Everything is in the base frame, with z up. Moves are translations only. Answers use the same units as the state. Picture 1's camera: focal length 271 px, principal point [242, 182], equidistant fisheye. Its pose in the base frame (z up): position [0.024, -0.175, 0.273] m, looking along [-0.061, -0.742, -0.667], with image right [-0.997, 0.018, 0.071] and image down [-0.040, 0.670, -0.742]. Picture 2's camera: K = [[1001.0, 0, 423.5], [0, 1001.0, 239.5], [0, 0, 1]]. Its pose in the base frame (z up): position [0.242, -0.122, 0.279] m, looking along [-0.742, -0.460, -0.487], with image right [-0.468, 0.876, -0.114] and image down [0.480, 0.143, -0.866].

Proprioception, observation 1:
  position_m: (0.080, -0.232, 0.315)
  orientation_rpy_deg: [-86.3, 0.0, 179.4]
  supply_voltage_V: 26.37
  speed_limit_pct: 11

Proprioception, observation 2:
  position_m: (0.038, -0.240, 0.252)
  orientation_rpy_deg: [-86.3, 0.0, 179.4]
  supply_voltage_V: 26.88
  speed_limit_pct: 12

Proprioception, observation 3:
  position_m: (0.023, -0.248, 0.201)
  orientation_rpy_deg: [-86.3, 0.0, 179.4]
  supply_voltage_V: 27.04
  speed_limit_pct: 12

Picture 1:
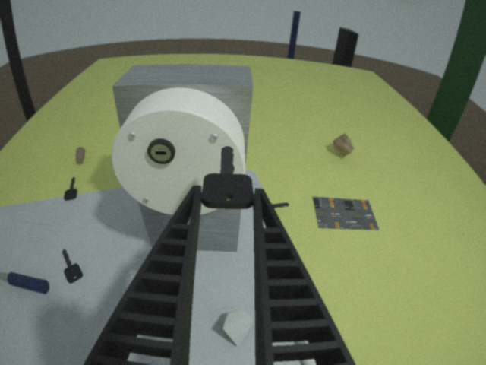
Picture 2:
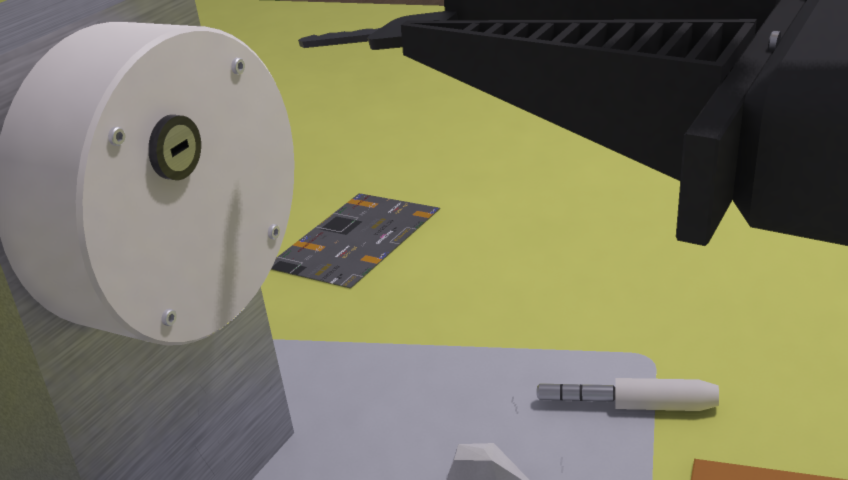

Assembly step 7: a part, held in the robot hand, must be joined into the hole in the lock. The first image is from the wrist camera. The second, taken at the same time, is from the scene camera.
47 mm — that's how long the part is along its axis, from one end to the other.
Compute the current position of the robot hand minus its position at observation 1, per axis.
(-0.057, -0.016, -0.114)

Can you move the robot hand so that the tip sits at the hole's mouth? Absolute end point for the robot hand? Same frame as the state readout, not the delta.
(0.063, -0.263, 0.185)

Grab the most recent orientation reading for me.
[-86.3, 0.0, 179.4]
